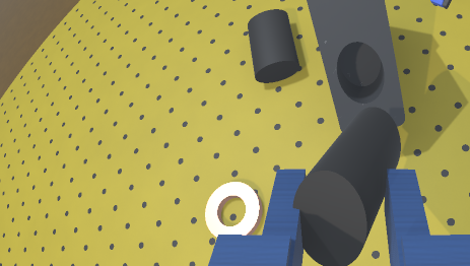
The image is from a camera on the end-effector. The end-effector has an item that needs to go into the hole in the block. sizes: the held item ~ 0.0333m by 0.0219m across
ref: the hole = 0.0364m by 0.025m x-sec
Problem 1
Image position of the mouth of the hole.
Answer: [360, 73]

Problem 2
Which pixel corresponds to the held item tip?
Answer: [373, 147]

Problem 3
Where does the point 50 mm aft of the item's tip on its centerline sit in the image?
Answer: [332, 216]

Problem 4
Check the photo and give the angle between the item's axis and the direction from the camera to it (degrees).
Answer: 27°

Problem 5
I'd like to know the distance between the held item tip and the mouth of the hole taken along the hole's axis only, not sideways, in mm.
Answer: 69.3 mm

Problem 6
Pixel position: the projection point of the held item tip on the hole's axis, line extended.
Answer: [366, 137]

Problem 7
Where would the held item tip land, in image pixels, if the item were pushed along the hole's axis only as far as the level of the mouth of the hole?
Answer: [365, 80]

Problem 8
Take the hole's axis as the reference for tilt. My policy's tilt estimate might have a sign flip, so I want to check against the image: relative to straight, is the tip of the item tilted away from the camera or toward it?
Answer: The tip is tilted away from the camera.

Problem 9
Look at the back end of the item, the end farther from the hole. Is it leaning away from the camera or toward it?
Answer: Toward it

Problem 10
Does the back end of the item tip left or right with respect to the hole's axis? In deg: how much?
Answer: left, 16°

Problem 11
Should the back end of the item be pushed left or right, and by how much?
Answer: Right, 16°

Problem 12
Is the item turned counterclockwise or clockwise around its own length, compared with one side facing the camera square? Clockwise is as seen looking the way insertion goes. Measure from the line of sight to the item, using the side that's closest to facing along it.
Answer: counterclockwise

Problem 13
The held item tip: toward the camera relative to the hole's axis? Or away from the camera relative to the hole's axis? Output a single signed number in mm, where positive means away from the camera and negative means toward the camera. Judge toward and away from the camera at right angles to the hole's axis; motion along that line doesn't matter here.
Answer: 4.6

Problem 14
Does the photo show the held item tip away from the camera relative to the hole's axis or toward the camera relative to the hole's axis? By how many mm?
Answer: away, 4.6 mm

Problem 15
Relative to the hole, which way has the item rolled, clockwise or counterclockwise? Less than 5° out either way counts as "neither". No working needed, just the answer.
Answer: clockwise
